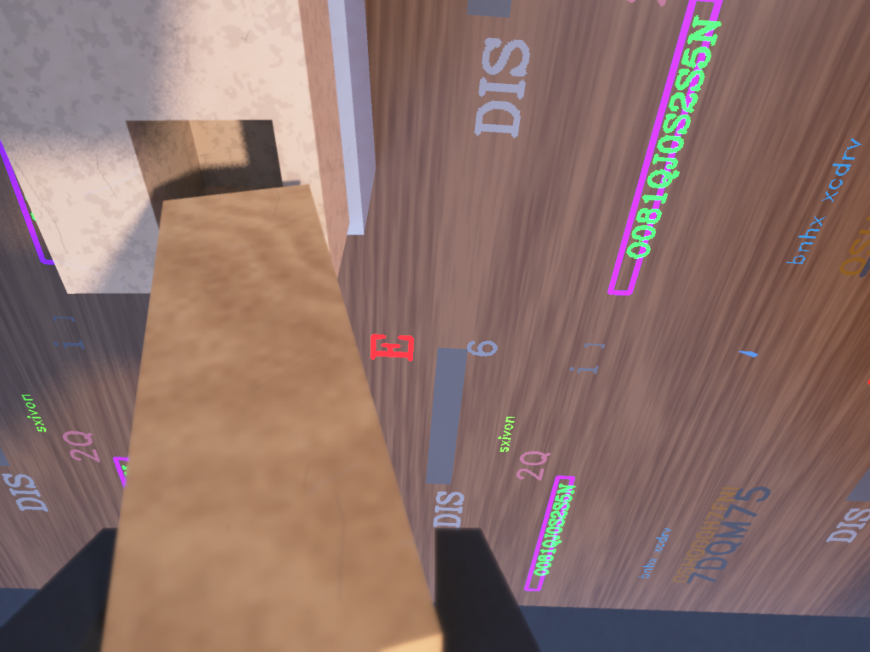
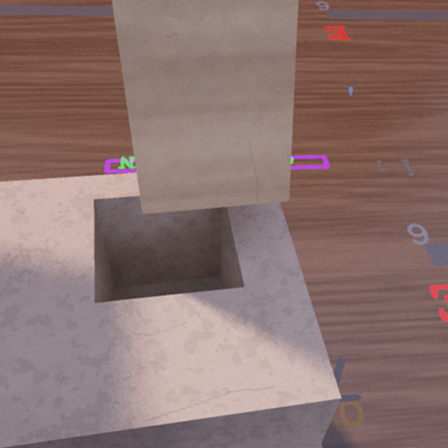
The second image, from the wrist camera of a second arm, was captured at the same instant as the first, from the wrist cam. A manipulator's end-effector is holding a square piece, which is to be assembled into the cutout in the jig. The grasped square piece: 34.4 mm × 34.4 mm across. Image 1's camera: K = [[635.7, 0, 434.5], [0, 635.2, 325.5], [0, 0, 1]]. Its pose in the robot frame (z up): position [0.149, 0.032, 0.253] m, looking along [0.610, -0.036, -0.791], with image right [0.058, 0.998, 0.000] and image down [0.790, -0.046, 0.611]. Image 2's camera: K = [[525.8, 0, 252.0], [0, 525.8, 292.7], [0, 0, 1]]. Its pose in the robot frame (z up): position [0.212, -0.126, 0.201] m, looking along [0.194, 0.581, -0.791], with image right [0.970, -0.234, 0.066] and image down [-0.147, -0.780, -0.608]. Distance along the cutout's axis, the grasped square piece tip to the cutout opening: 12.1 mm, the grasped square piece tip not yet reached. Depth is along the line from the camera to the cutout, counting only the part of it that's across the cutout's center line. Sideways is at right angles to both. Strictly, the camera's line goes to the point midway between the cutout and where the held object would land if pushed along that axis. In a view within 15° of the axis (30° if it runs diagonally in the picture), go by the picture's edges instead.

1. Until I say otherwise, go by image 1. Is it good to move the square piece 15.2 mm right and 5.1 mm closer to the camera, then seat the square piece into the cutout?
No. That move goes the wrong way. Tilt the square piece's tail end 12.6 degrees left and 9.7 degrees farther from the camera, pivoting on its tip. Move the square piece 15.2 mm left and 5.1 mm closer to the camera. Then guide it straight in.
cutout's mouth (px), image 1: (214, 188)
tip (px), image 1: (250, 253)
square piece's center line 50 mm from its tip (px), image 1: (262, 376)
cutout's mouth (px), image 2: (165, 240)
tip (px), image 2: (208, 176)
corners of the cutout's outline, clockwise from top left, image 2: (93, 199), (222, 189), (244, 287), (94, 303)
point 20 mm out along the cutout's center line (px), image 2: (159, 181)
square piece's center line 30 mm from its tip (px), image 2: (201, 52)
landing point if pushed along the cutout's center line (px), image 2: (208, 210)
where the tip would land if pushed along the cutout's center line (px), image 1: (260, 230)
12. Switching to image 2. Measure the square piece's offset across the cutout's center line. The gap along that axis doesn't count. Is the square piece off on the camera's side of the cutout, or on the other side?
the other side
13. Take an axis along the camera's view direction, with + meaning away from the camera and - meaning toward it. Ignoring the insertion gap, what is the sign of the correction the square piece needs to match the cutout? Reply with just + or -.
-
